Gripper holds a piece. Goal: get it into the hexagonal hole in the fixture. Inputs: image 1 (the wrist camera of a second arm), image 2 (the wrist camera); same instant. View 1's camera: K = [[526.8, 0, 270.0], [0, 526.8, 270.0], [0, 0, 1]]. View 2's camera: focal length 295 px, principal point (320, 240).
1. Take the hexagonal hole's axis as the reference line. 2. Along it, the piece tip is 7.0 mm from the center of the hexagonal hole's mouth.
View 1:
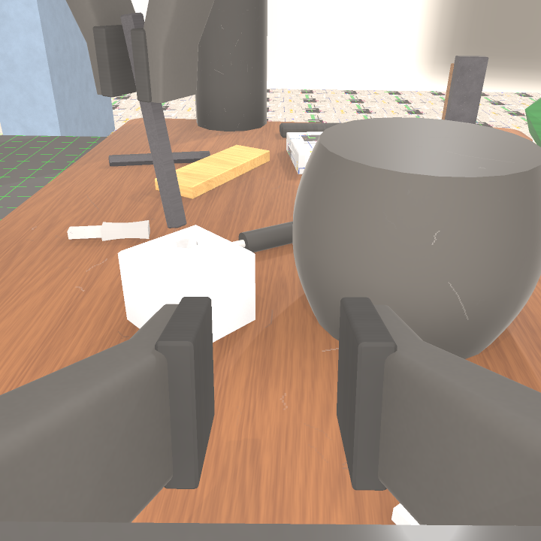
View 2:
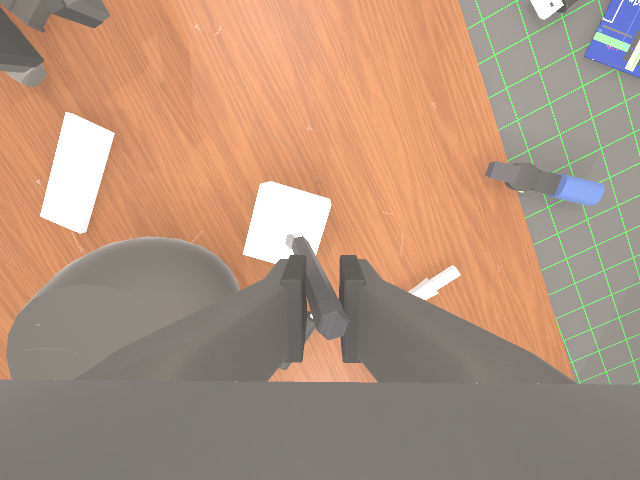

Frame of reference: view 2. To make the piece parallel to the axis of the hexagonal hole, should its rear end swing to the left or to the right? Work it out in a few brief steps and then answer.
Tip at (300, 244)
50 mm back along its center line: (317, 285)
If it were straight, that would be at (288, 283)
The difference has a component of 28.4 px to the right
At about 3.07 px/mm, that's 28.4 / 3.07 = 9.3 mm
Its rear end leans asin(9.3 / 50) = 11° that way, so its tip points to the left
Final answer: left

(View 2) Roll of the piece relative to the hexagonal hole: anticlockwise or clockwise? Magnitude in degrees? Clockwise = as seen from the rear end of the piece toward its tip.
0°
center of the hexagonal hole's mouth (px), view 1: (186, 243)
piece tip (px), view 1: (177, 225)
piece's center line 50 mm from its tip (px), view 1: (148, 91)
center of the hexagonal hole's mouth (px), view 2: (293, 241)
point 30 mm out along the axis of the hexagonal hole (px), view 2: (286, 259)
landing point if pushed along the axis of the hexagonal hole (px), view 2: (301, 240)
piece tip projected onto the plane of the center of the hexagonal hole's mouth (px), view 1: (178, 241)

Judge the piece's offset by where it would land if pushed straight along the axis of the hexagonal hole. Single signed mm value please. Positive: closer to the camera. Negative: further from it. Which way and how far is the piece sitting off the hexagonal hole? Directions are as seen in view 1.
-1.9

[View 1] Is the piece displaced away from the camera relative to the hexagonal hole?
Yes
